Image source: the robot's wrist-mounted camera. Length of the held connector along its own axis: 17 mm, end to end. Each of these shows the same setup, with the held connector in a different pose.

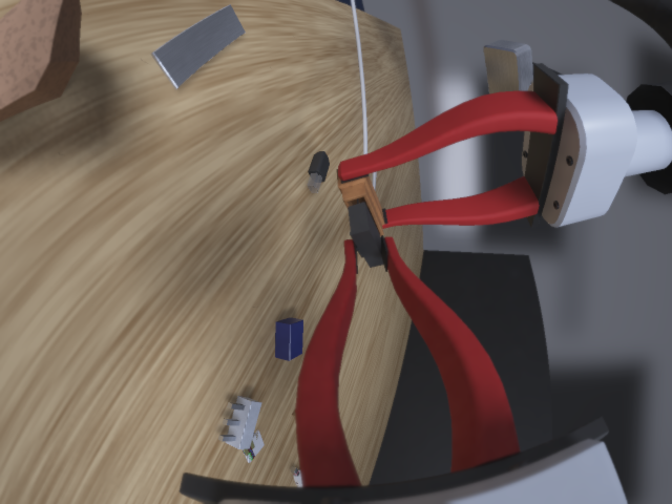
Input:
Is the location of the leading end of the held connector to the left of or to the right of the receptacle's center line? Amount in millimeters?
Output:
0.0 mm
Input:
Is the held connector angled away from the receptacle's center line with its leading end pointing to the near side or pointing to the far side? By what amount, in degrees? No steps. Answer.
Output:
2.7° to the near side
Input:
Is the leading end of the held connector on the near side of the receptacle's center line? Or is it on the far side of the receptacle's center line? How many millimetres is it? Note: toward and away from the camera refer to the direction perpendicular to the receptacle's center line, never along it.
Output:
0.0 mm
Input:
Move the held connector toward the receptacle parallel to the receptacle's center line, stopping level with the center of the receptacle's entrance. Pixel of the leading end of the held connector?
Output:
[365, 219]

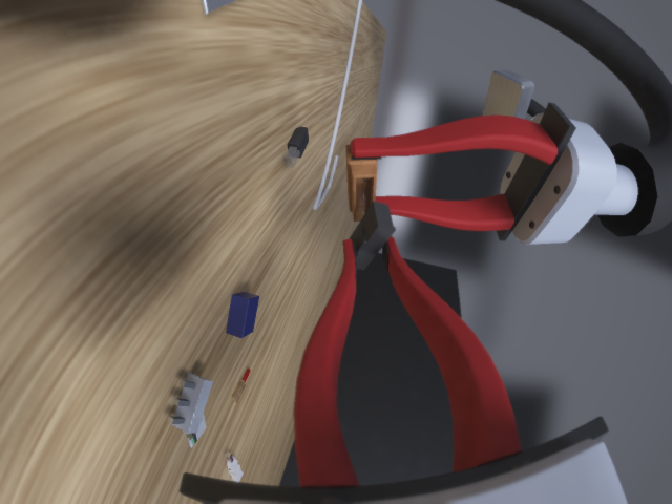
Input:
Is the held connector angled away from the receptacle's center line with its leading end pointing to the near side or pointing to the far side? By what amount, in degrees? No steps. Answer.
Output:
5.2° to the far side
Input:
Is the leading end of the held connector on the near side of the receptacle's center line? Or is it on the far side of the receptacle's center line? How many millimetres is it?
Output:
8.3 mm to the far side
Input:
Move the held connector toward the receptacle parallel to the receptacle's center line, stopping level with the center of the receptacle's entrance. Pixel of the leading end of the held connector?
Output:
[364, 210]

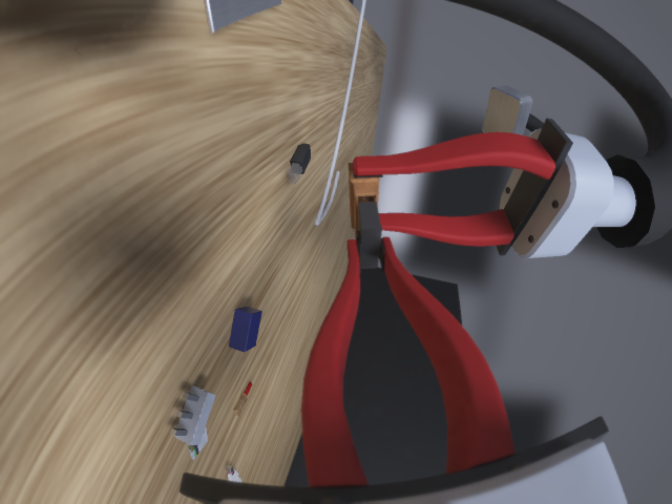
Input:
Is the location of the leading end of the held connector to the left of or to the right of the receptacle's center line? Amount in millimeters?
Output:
0.1 mm left
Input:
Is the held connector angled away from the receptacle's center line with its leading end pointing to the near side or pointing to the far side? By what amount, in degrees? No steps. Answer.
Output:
0.0°
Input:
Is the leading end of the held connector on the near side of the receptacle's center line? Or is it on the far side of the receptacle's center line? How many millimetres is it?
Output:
0.0 mm
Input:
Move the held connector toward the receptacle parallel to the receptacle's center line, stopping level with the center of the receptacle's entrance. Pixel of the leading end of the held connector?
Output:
[366, 217]

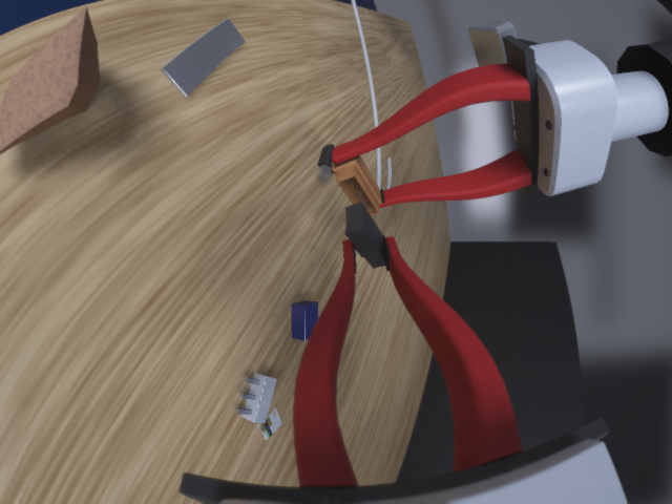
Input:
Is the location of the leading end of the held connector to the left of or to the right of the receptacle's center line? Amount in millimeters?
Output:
2.1 mm right
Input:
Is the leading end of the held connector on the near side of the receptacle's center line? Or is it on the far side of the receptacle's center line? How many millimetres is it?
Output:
1.8 mm to the near side
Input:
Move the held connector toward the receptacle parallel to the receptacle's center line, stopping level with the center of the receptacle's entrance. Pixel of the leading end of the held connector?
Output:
[363, 195]

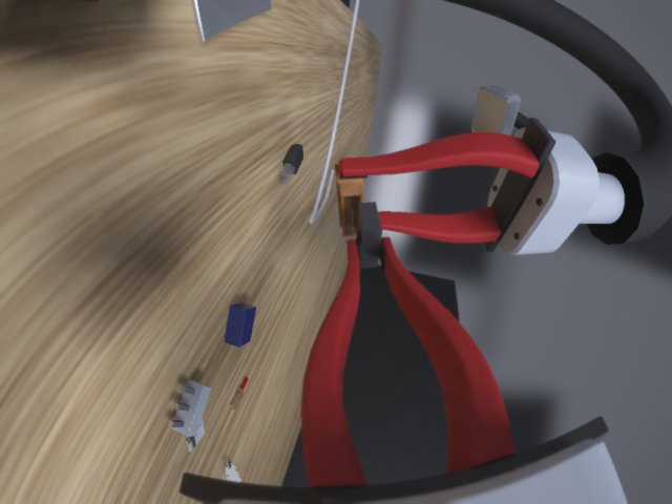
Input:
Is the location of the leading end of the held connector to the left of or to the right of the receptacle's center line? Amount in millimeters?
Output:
6.8 mm right
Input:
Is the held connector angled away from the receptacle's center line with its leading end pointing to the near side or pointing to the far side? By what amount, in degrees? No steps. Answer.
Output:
2.0° to the near side
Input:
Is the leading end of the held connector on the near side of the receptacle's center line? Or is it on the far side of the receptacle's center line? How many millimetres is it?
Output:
4.5 mm to the near side
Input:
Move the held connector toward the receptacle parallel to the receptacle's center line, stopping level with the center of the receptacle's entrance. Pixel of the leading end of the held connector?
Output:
[364, 210]

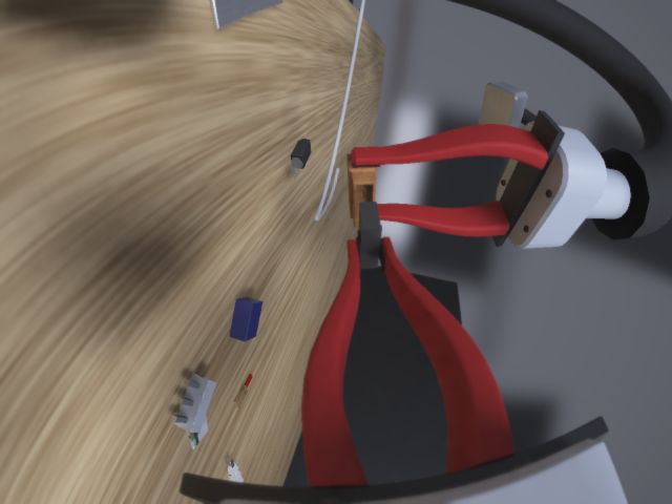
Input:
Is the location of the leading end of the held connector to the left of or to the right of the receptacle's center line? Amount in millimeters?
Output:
0.0 mm
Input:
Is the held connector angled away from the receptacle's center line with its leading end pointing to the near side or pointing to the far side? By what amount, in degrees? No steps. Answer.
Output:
0.0°
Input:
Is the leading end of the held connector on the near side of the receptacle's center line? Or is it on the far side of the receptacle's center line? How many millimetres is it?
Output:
0.0 mm
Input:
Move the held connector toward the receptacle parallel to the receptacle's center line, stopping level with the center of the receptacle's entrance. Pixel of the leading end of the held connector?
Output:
[364, 206]

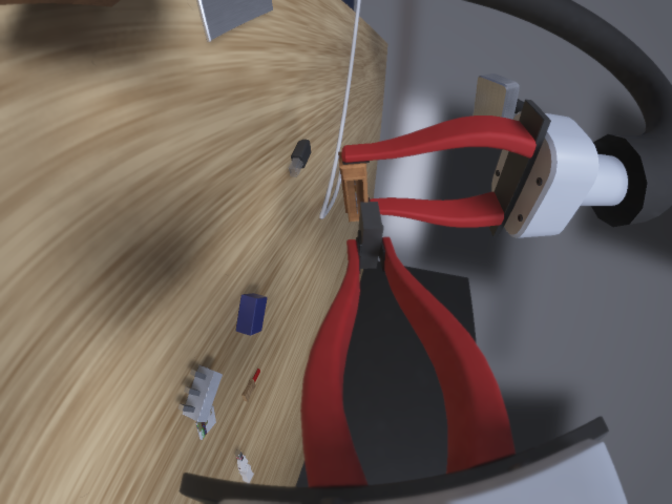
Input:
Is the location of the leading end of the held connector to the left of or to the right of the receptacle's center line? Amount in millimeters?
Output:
3.9 mm right
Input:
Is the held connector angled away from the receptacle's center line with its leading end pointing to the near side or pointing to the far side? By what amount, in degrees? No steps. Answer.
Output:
0.0°
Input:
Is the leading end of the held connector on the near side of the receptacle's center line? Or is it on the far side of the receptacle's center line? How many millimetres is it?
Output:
3.0 mm to the near side
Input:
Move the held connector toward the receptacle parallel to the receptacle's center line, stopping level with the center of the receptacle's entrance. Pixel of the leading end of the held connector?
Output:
[362, 196]

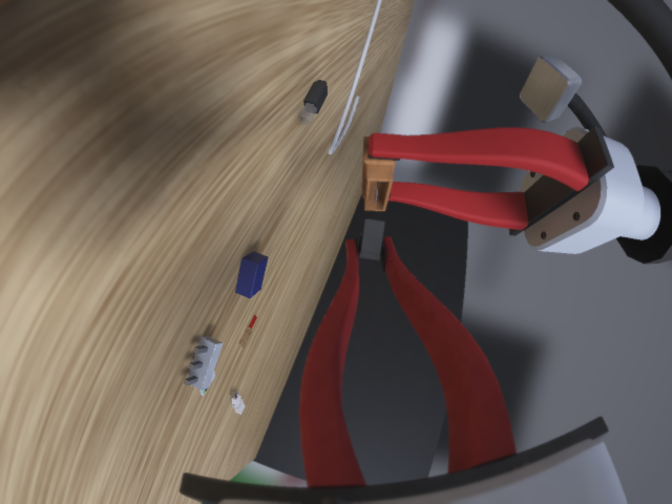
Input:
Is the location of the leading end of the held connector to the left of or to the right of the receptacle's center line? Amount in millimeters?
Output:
1.6 mm left
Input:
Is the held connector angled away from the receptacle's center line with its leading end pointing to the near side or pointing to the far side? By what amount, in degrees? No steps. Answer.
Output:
19.4° to the near side
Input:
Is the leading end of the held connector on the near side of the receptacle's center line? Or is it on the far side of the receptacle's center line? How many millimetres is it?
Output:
1.5 mm to the far side
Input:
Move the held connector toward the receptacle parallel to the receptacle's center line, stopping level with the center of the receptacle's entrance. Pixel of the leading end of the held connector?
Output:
[373, 198]
